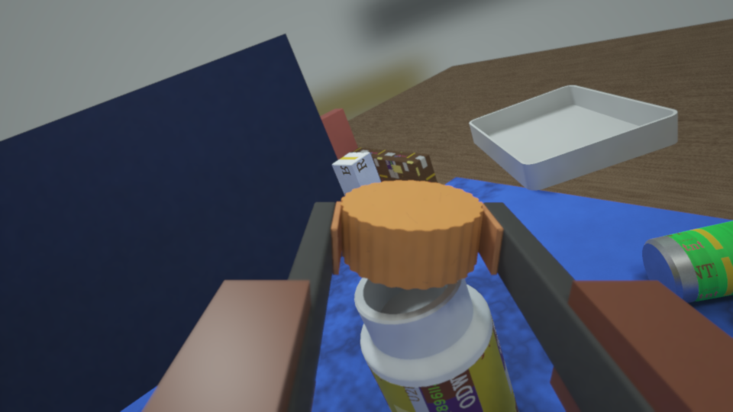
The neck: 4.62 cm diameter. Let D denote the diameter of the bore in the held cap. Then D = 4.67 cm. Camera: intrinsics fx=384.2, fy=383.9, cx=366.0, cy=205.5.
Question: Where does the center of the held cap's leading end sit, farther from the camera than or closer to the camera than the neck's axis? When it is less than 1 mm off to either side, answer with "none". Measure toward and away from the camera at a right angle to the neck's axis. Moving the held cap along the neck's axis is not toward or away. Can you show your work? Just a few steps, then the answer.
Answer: Bottom at [408, 252], neck at [405, 280]
Gap along the axis ≈ 15.4 mm
Pushed straight on, it lands at [419, 282]
Its miss has a component of 6.8 px closer to the camera
Scale that way ≈ 1.51 px/mm
Offset = 6.8 / 1.51 = 4.5 mm
Final answer: Closer

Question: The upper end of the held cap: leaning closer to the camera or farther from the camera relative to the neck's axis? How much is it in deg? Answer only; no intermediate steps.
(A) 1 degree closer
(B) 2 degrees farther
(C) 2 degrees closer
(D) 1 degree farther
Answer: B
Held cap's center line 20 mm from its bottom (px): [410, 203]
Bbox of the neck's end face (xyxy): [356, 248, 459, 320]
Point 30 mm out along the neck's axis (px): [382, 220]
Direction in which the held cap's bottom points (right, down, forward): [0.00, 0.93, 0.36]
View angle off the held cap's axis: 62 degrees
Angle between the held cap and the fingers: 90 degrees
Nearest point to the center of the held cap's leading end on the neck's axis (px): [394, 250]
